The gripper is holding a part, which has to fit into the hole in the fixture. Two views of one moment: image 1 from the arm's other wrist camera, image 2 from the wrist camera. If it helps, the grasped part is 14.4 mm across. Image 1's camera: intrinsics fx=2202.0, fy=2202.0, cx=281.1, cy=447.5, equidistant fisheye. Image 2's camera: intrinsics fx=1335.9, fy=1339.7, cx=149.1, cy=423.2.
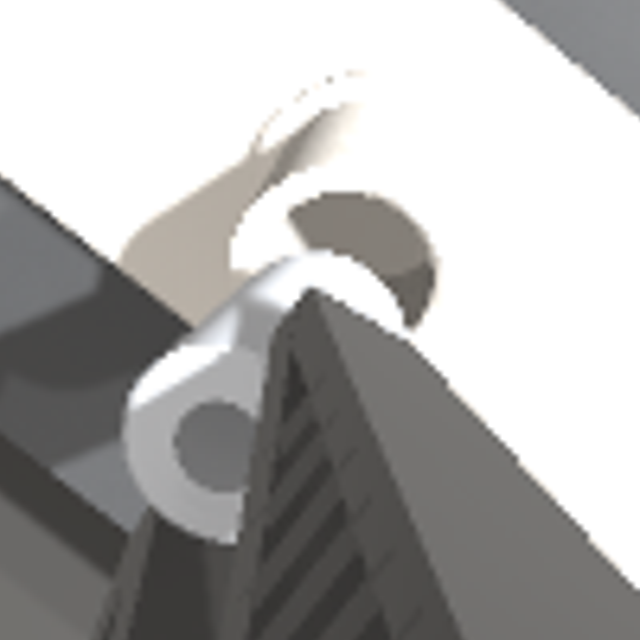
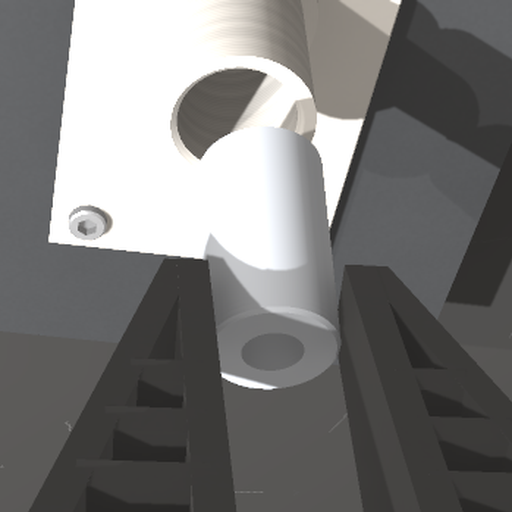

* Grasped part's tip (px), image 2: (260, 172)
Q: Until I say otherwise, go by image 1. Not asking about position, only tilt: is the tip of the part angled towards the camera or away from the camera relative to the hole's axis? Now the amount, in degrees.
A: 1 degree away
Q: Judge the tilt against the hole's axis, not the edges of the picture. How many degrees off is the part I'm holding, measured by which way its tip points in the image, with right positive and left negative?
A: 8°
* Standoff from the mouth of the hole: 9.2 mm
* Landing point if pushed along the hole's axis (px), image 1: (331, 300)
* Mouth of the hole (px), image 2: (237, 124)
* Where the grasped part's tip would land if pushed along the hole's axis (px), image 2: (256, 123)
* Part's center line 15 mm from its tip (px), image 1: (264, 398)
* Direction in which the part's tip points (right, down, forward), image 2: [-0.01, -0.84, 0.55]
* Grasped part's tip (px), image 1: (317, 340)
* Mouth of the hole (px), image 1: (344, 278)
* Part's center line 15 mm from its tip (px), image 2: (267, 272)
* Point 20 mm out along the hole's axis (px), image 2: (245, 234)
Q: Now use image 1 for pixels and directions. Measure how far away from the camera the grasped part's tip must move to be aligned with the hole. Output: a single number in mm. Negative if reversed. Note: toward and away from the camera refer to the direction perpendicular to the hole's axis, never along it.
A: -2.2
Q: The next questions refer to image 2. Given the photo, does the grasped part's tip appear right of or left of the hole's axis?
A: Right
